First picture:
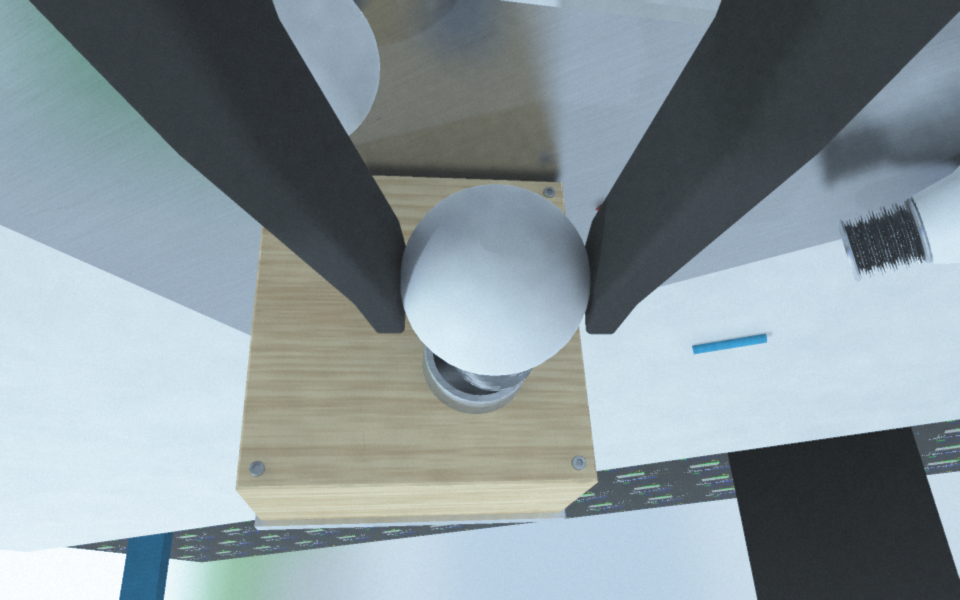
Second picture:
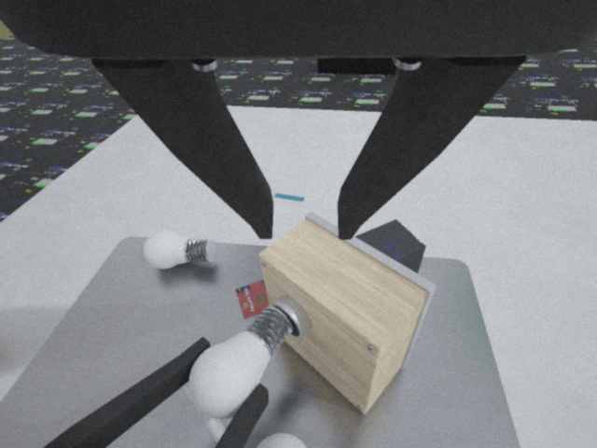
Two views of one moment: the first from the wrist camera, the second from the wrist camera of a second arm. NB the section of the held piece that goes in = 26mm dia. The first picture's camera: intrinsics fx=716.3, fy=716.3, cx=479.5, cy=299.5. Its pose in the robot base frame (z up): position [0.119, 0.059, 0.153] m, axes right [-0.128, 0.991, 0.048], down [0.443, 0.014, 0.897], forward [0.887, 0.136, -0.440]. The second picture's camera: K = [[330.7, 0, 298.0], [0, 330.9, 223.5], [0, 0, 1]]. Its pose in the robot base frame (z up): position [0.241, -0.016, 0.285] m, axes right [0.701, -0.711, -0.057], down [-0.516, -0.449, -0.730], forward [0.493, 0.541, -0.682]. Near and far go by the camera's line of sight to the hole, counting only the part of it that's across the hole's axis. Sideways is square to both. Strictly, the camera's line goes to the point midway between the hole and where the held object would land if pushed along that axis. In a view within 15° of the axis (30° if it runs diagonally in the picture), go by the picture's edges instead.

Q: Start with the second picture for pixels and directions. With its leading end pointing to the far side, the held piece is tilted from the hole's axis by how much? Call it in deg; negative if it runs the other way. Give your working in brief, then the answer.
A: If it were straight, the held piece would be seen about 73° from end-on
It's seen about 65° from end-on
Its rear end leans 73 - 65 = 8° to the near side, so its leading end points to the far side
=> 8
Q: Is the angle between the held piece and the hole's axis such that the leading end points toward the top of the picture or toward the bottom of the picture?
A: up
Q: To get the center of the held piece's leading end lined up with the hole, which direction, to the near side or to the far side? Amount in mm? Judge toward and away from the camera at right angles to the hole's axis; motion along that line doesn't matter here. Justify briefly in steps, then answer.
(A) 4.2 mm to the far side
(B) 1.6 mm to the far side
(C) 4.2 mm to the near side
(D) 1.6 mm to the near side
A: The second picture: leading end at (279,319), hole at (286,321)
The first picture: leading end at (494,350), hole at (478,351)
Let g be the gap along the axis, d the offset away from the second picture's camera, and s the offset downward in the second picture
s ≈ -4.3 mm
In the second picture it looks 2.6 mm out along the axis: 0.95 g + 0.3 d = 2.6
In the first picture it looks 1.9 mm out along the axis: 0.4 g + 0.91 d + 0.11 s = 1.9
Solving: g = 2.2 mm, d = 1.6 mm
=> D
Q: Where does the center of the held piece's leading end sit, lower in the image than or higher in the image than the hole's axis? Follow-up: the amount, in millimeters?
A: 4.3 mm higher
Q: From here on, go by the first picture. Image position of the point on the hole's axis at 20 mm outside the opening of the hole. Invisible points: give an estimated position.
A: (487,323)
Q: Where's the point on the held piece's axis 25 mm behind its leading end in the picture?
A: (494,322)
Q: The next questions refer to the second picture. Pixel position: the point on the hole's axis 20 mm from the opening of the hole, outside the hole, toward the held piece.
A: (265,340)
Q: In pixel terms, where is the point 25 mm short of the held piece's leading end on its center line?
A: (256,344)
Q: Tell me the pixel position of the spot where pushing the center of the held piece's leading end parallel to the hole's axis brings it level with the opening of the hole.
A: (281,317)
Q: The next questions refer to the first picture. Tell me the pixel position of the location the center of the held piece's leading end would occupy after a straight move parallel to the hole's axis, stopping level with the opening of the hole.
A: (493,353)
